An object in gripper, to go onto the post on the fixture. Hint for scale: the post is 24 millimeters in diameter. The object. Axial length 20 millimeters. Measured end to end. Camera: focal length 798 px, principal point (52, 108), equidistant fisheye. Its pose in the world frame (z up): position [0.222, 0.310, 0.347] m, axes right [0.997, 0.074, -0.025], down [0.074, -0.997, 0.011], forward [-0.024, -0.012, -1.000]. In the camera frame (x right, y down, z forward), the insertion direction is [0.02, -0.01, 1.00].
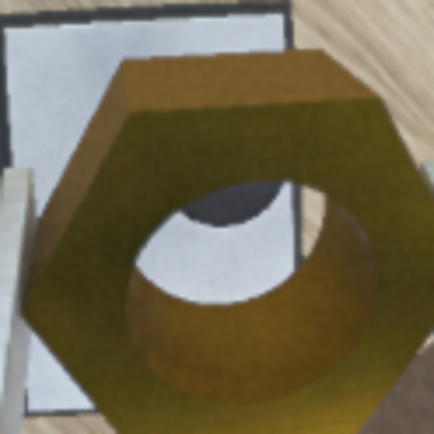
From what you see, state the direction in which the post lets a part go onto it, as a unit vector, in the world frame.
[0.00, 0.00, -1.00]

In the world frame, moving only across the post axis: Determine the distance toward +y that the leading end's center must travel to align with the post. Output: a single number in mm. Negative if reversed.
3

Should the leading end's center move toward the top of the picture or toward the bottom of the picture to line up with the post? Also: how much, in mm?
3 mm up

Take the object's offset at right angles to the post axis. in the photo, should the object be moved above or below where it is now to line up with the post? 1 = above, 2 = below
1

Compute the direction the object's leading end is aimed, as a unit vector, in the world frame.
[0.01, 0.27, -0.96]

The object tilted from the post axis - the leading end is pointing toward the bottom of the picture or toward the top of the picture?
Up

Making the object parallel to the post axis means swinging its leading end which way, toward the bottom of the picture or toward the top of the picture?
Down
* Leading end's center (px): (224, 213)
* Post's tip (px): (225, 161)
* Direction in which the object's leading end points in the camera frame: [0.05, -0.28, 0.96]
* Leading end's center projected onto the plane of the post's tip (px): (176, 177)
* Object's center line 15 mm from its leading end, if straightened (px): (252, 235)
